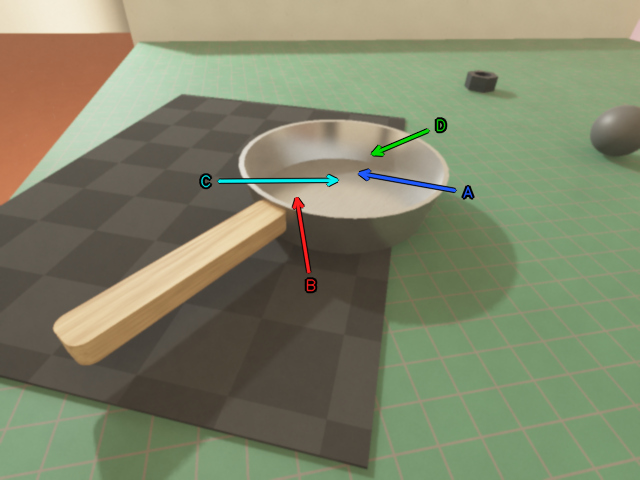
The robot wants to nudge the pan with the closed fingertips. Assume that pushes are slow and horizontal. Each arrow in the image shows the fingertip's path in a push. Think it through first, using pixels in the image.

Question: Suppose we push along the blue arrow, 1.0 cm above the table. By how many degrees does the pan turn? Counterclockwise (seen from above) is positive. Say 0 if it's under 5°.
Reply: Center of mass: (333, 191)
Path: (454, 190) to (360, 173)
Looking along the push, its line passes 4.0 cm right of the center of mass.
Pushing on the right turns it counterclockwise.
Answer: 18
